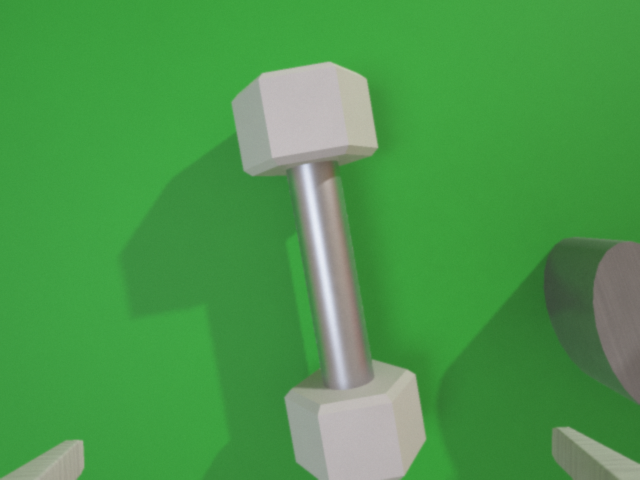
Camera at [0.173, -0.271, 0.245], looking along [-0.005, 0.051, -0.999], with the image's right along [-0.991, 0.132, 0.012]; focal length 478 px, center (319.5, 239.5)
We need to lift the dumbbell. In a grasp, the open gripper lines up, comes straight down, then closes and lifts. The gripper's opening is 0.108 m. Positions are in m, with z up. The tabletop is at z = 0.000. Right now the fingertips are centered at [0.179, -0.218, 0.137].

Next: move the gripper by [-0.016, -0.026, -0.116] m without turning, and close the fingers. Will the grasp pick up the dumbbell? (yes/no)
yes
